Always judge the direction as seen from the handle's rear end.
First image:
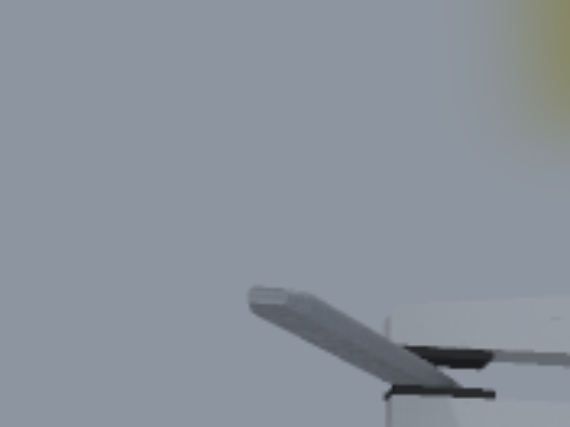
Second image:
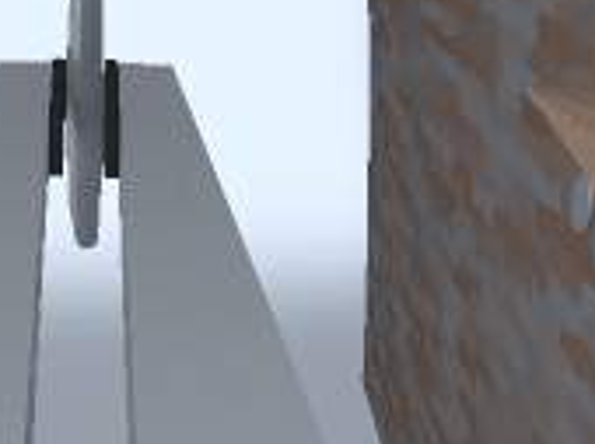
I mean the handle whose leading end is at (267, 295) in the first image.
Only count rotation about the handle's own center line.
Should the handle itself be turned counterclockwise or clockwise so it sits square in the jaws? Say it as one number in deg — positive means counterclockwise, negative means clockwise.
-10
